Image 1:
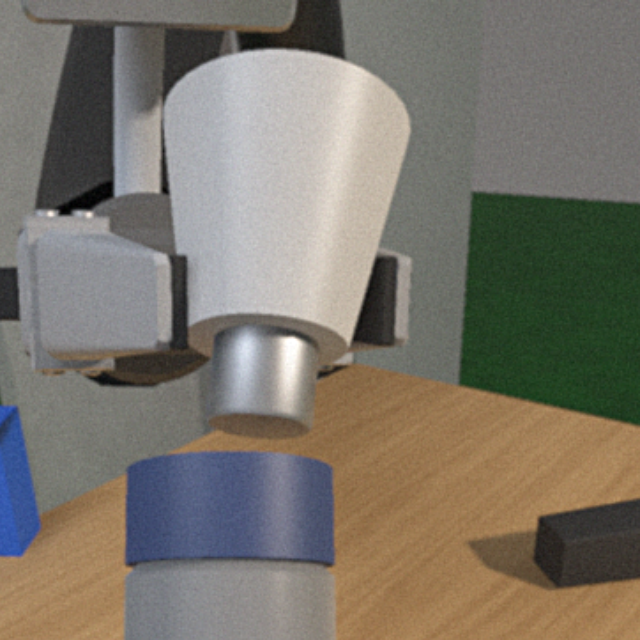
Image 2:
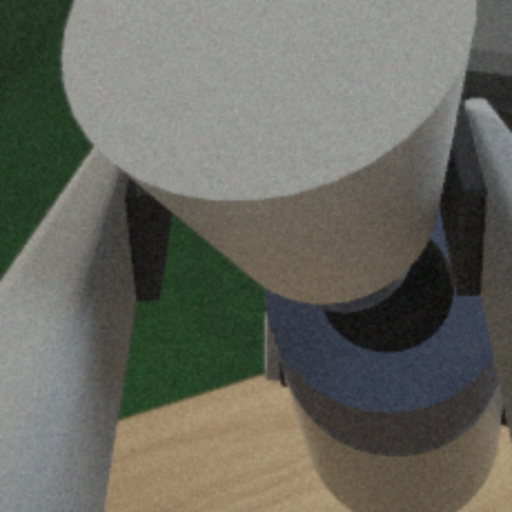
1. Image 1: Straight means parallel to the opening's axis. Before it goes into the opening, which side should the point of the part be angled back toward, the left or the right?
It should be angled back toward the right.

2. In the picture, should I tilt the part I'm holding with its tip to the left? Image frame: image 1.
No

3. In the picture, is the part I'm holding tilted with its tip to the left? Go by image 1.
Yes

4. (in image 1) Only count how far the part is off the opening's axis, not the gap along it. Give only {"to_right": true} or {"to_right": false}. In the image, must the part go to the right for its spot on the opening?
{"to_right": false}

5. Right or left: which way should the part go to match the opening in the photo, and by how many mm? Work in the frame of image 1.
Left, 4.3 mm
